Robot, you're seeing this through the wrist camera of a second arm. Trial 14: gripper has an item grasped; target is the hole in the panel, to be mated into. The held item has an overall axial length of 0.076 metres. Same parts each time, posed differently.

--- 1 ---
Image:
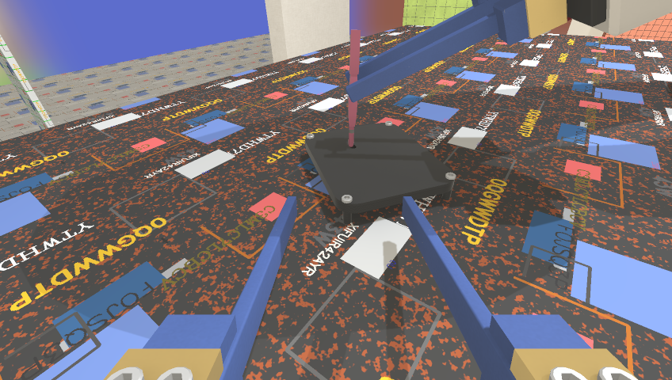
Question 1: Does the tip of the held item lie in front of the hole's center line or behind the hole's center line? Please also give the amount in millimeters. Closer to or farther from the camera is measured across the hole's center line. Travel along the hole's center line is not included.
In front, 0.6 mm
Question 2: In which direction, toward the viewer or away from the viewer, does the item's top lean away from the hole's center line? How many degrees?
Away, 7°
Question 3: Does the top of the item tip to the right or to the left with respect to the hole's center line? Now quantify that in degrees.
Right, 2°
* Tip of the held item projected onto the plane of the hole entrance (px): [350, 146]
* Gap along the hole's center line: 0.9 mm

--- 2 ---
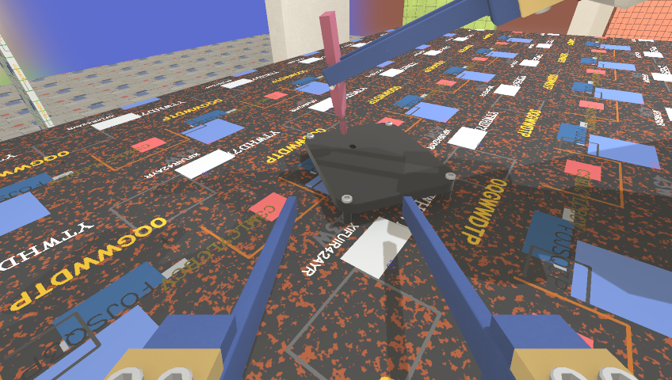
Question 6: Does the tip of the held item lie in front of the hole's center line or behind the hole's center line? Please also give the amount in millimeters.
In front, 2.1 mm
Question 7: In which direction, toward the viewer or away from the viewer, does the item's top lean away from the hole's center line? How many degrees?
Toward, 5°
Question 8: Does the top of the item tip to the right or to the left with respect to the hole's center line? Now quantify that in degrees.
Left, 6°
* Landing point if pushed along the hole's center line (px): [344, 147]
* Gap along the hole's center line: 11.8 mm

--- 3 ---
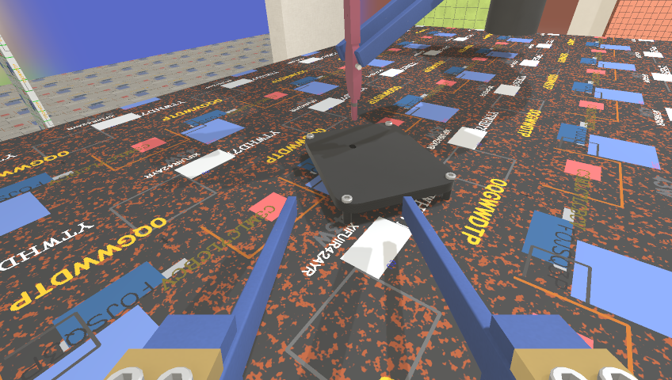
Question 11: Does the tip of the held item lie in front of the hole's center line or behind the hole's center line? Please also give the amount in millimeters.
Behind, 1.9 mm
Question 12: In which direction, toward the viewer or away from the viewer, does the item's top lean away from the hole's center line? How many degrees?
Toward, 2°
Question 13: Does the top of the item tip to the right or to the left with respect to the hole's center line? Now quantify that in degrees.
Left, 2°
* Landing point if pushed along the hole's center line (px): [354, 145]
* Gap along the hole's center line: 20.3 mm

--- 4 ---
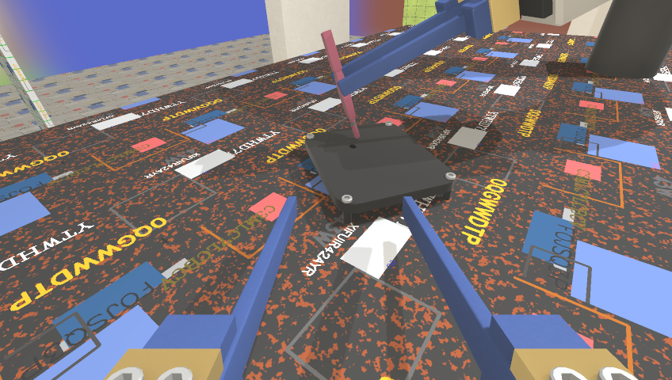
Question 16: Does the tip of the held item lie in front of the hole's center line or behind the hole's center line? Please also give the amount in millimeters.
Behind, 11.2 mm
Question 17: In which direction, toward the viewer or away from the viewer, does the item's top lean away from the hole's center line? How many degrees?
Away, 10°
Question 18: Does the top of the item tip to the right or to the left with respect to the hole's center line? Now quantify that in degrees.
Left, 17°
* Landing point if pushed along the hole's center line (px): [357, 139]
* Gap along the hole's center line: 1.8 mm

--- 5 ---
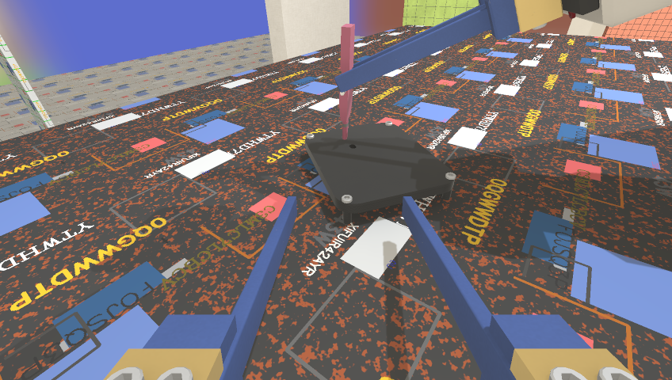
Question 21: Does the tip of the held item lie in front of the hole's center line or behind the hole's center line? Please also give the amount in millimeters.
Behind, 6.3 mm
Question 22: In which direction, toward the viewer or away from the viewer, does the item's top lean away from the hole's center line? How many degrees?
Toward, 2°
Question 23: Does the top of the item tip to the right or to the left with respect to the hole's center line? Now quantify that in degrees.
Right, 2°
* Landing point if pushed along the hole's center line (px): [344, 142]
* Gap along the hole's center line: 3.5 mm

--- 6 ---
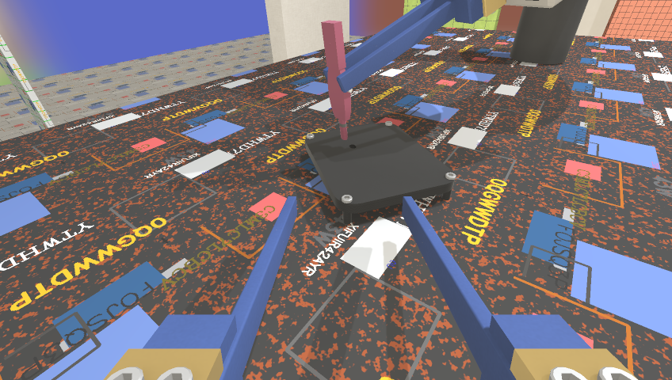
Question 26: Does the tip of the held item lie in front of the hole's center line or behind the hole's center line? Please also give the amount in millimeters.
In front, 1.6 mm
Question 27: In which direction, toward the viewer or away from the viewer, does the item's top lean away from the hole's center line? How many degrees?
Toward, 2°
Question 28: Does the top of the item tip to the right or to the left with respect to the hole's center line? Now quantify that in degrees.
Left, 5°
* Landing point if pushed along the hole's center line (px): [344, 147]
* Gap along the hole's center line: 6.9 mm

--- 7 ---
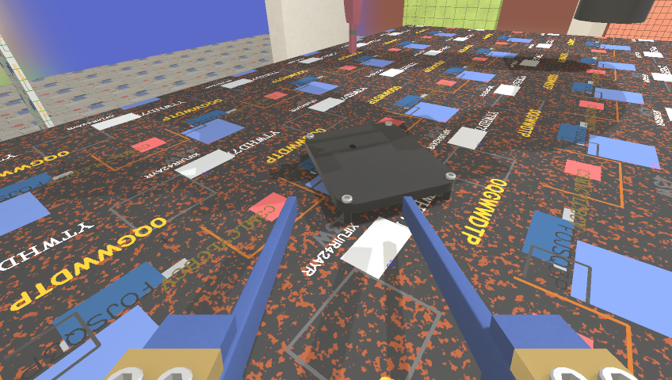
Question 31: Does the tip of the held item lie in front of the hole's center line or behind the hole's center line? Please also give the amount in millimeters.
0.0 mm
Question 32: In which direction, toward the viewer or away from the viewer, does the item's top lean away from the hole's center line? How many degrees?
0°
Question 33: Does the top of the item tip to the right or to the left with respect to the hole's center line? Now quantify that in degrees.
0°
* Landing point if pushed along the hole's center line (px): [352, 146]
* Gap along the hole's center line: 64.5 mm

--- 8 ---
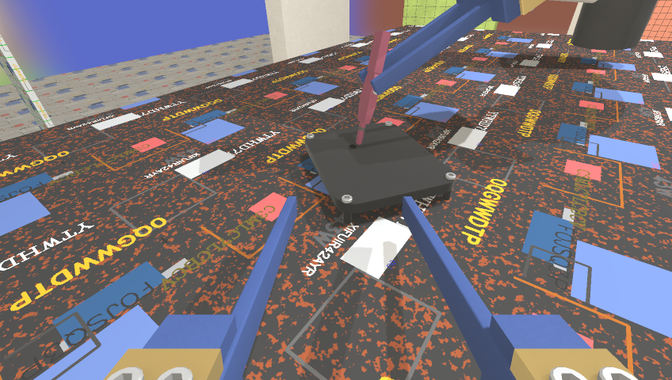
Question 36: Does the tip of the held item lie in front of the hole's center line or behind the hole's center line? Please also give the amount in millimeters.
Behind, 1.8 mm
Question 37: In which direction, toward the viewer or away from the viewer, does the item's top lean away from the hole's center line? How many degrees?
Away, 15°
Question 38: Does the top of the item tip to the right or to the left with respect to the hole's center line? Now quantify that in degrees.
Right, 12°
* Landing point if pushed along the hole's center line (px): [358, 145]
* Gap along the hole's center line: 1.1 mm
